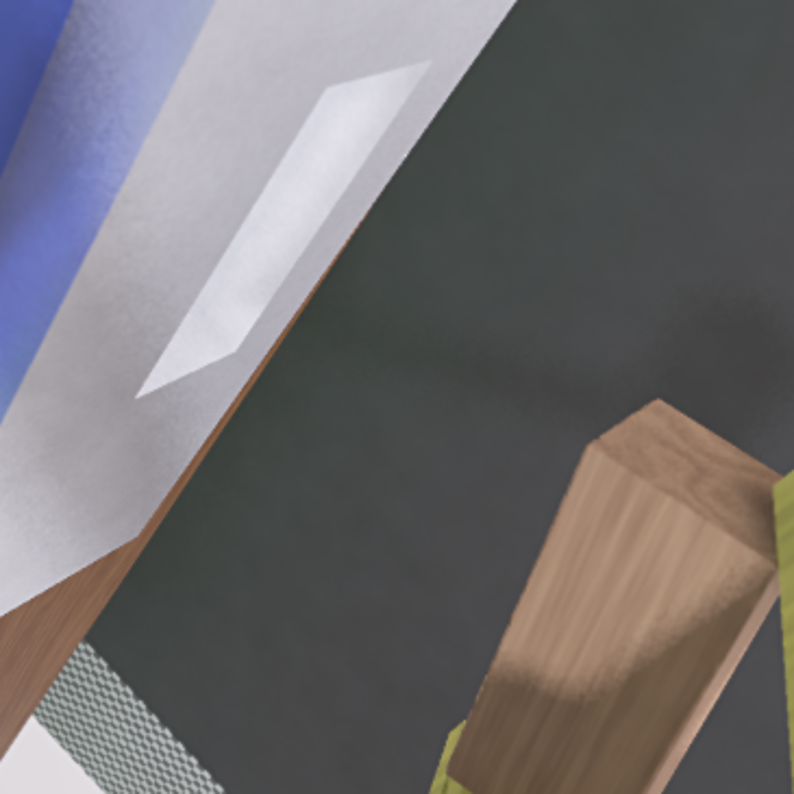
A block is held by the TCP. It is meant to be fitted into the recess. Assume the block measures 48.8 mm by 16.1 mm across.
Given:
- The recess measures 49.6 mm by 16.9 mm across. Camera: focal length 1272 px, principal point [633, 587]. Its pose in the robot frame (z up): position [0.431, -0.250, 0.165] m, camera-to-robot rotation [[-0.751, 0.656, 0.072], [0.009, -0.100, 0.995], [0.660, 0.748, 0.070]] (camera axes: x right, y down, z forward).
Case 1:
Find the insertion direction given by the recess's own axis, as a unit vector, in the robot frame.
[0.00, 0.00, -1.00]
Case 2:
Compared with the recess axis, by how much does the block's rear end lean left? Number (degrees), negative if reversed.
-14
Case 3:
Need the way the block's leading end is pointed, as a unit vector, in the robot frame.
[0.27, 0.22, -0.94]
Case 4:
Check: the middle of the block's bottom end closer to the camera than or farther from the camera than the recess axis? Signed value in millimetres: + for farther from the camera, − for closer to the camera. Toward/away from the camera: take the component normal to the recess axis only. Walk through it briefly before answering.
Leading end at [543, 594], recess at [273, 241]
Gap along the axis ≈ 47.9 mm
Pushed straight in, it lands at [255, 269]
Its miss has a component of 9.9 px farther from the camera
Scale that way ≈ 2.9 px/mm
Offset = 9.9 / 2.9 = 3.4 mm
Answer: 3.4
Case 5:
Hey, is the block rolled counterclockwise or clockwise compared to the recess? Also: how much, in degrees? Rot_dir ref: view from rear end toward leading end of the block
Clockwise, 4°
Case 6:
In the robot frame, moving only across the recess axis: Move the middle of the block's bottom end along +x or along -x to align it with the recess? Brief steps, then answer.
Move right ≈ 3.6 mm, along [-0.99, 0.12, 0.00]
Move farther from the camera ≈ -3.4 mm, along [0.12, 0.99, 0.00]
x: 3.6 × -0.99 + -3.4 × 0.12 = -4.0 mm
Answer: -x
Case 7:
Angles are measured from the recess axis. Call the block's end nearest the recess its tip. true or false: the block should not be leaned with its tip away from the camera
true
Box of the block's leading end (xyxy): [445, 400, 652, 768]
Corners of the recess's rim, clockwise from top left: [326, 87], [433, 59], [235, 351], [134, 399]
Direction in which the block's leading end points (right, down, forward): [-0.82, -0.54, 0.17]
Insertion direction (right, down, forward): [-0.66, -0.75, -0.07]
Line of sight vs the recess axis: 73°
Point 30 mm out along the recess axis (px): [459, 451]
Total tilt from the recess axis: 20°
